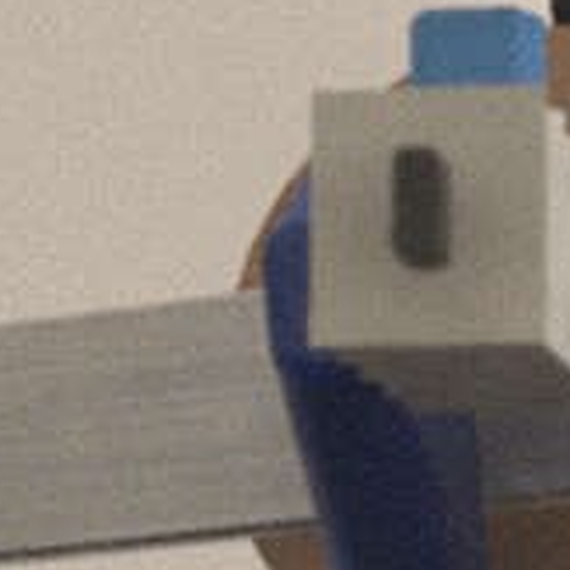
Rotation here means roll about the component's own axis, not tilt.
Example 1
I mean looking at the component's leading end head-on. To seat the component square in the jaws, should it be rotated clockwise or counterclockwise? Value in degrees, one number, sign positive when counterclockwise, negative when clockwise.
6
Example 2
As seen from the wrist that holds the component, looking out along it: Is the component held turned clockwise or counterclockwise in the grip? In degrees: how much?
counterclockwise, 6 degrees
